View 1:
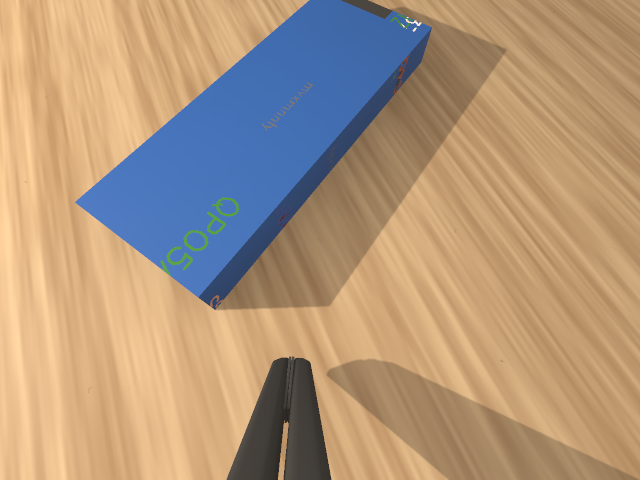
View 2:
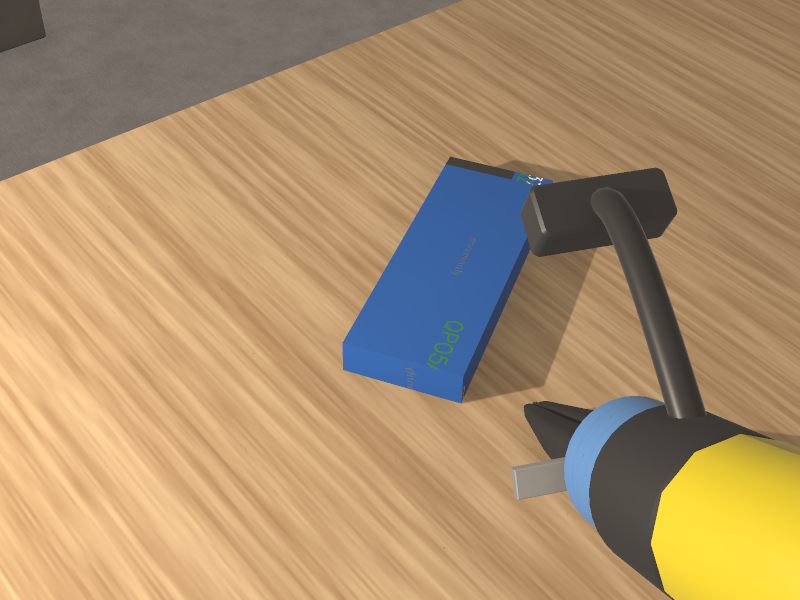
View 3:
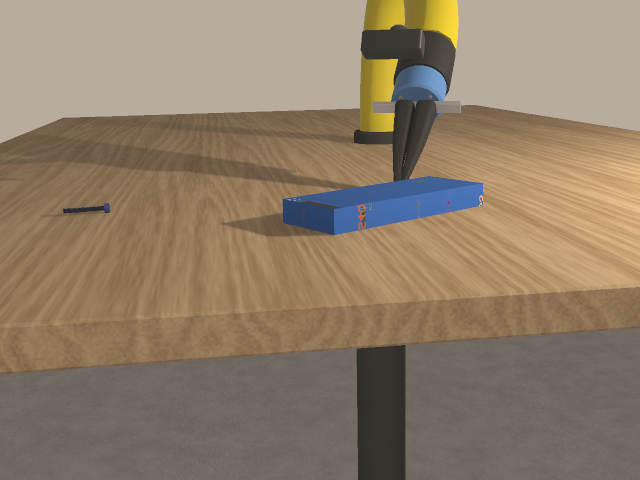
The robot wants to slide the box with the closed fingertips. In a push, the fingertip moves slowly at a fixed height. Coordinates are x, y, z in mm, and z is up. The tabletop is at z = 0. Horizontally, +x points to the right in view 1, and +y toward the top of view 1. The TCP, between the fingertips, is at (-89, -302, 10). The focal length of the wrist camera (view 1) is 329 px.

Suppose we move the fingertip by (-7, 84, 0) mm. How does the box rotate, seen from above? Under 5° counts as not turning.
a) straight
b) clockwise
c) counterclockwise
b

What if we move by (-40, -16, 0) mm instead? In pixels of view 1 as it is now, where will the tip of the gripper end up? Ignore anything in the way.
(177, 412)

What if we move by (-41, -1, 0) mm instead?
(182, 365)
